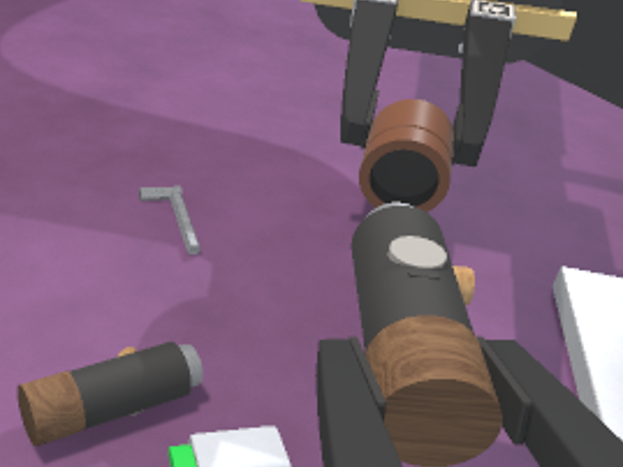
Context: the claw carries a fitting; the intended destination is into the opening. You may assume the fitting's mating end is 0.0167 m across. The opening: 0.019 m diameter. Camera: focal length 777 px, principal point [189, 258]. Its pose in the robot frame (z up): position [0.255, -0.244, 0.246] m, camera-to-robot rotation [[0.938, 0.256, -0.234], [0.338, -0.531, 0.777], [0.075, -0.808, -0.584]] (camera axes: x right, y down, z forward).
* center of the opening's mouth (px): [403, 179]
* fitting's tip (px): [393, 229]
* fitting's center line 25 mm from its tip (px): [406, 287]
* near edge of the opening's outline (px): [408, 149]
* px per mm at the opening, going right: 3.7
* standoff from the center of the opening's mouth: 28.4 mm
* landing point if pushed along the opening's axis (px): [402, 174]
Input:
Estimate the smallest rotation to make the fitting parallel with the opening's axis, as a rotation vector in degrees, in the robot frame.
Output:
[4, 1, -11]
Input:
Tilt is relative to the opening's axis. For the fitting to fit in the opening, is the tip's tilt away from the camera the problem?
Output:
Yes
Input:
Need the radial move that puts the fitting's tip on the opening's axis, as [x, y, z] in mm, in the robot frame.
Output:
[0.6, 0.1, -1.6]
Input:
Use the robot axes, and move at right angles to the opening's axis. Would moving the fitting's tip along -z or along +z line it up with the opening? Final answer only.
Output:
-z
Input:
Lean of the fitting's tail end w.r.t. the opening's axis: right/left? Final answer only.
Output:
right
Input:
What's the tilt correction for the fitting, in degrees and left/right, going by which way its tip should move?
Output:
11.4° right
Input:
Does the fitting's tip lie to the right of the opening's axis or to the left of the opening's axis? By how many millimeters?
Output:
left, 0.5 mm
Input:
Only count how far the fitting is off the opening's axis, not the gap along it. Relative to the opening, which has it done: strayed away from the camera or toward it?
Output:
toward
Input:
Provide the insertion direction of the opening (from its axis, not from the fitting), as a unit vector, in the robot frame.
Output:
[-0.05, 1.00, 0.04]
